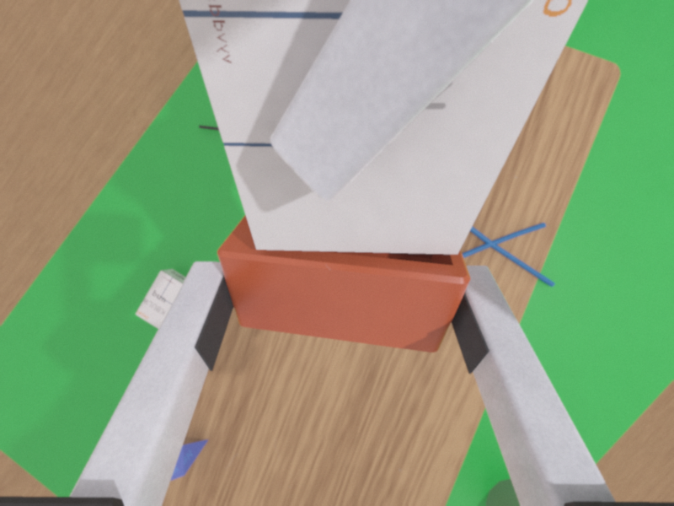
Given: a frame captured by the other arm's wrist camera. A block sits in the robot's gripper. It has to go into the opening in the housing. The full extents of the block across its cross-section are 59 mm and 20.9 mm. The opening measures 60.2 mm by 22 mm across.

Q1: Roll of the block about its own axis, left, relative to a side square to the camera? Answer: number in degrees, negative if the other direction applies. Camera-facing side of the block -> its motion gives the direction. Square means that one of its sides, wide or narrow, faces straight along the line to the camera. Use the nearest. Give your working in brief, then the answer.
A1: Across its leading end, its midline runs from (263, 225) to (448, 229)
Square to the camera, that would run from (265, 220) to (450, 234)
So it's rolled about 5° right
So: -5

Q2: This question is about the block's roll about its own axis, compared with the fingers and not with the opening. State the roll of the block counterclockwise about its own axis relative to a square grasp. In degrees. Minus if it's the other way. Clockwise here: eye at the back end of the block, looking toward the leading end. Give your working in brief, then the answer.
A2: Across its leading end, its midline runs from (263, 225) to (448, 229)
Square in the fingers, that would run from (277, 201) to (450, 258)
So it's rolled about 24° counterclockwise
So: 24

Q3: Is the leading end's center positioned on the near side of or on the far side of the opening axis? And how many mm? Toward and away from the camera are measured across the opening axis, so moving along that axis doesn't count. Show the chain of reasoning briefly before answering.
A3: Leading end at (355, 227), opening at (355, 234)
Gap along the axis ≈ 4.6 mm
Pushed straight in, it lands at (354, 239)
Its miss has a component of 4.8 px to the near side
Scale that way ≈ 1.7 px/mm
Offset = 4.8 / 1.7 = 2.8 mm
So: Near side, 2.8 mm

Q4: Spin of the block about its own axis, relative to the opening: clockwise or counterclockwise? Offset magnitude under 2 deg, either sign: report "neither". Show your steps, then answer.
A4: Across its leading end, its midline runs from (263, 225) to (448, 229)
Matched to the opening, that would run from (266, 218) to (451, 237)
So it's rolled about 7° counterclockwise
So: Counterclockwise

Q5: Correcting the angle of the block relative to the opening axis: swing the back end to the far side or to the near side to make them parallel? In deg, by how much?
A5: Far side, 11 deg

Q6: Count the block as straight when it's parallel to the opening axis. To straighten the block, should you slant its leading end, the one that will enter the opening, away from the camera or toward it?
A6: toward

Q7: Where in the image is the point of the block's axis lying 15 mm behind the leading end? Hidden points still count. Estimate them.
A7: (359, 187)

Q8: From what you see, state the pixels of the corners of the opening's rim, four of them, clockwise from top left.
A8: (278, 210), (441, 226), (453, 265), (257, 244)

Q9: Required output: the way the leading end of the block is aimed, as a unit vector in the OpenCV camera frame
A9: [-0.01, 0.65, 0.76]

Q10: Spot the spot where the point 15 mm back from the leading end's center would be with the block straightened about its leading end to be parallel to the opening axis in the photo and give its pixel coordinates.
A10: (359, 182)

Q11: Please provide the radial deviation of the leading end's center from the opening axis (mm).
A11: 2.8 mm
